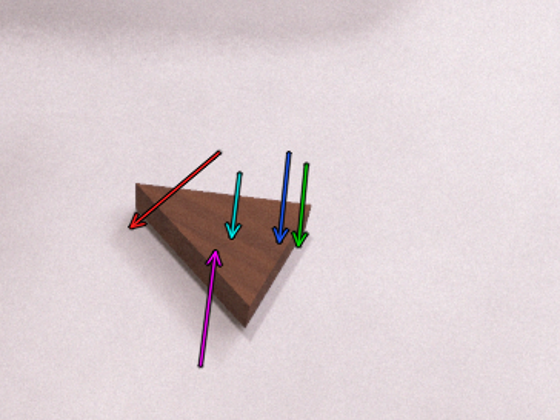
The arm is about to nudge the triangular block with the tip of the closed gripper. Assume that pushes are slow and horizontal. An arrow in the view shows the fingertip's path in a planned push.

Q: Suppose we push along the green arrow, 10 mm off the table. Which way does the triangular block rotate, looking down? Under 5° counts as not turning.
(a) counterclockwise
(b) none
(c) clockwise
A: c
